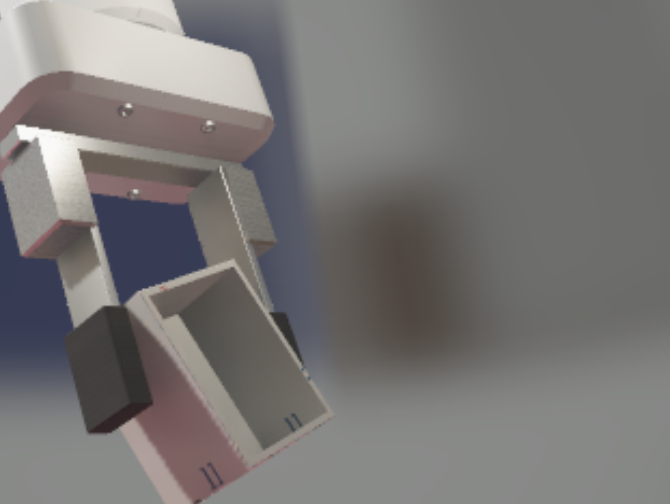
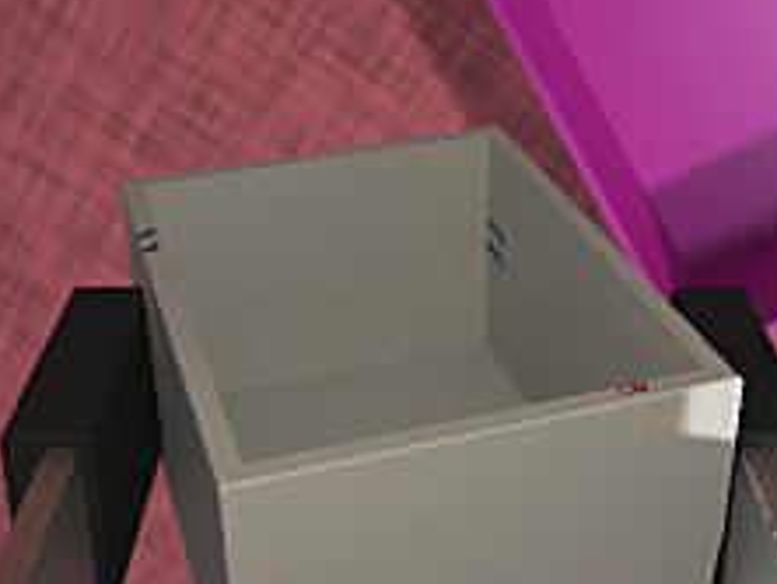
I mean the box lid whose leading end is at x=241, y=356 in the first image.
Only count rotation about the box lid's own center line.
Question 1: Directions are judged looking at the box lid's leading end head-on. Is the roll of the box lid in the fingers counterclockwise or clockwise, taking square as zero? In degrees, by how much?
counterclockwise, 18°

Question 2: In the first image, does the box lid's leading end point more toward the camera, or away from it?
toward

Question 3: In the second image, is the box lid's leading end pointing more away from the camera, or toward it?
toward
